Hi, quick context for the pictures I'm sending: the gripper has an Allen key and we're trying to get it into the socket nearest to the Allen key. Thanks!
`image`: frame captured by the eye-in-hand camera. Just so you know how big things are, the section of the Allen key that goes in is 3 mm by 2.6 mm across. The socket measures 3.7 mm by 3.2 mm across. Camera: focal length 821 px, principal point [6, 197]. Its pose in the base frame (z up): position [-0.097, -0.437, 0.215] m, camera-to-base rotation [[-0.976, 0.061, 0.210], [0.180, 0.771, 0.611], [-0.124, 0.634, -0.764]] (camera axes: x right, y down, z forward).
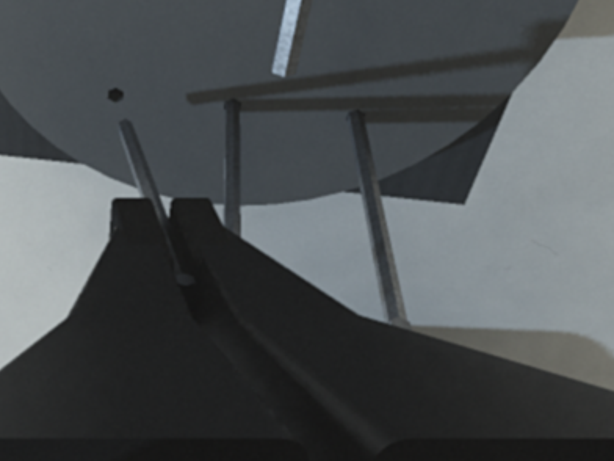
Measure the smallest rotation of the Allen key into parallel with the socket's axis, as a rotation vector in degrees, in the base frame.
[-11, 14, 1]

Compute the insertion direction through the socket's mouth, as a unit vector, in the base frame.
[-0.08, 0.01, -1.00]

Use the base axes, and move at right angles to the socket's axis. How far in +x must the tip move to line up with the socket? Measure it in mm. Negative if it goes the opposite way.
3

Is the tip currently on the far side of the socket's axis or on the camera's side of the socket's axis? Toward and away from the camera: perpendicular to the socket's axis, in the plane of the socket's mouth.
Far side

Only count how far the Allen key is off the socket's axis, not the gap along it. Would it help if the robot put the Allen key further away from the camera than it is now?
No

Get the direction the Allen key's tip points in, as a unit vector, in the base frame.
[0.16, 0.21, -0.96]

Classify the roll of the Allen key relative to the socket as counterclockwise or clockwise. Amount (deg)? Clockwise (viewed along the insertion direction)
Can't tell exactly from this view: probably between 24 degrees clockwise and 6 degrees counterclockwise. I'd look again from closer, or from another side.

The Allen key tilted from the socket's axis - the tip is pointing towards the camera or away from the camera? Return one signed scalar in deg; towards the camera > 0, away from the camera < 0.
-15

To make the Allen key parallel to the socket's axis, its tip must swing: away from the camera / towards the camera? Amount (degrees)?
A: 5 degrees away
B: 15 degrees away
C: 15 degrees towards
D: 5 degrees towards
C

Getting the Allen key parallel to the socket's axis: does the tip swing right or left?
Right

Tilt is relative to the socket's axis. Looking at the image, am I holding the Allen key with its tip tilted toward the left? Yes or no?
Yes
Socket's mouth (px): [115, 95]
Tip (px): [124, 125]
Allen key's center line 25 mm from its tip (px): [144, 179]
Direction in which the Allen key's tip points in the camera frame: [0.00, -0.44, 0.90]
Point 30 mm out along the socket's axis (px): [97, 186]
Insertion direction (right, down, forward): [0.21, -0.63, 0.75]
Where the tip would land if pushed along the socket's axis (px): [129, 100]
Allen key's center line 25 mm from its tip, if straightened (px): [110, 207]
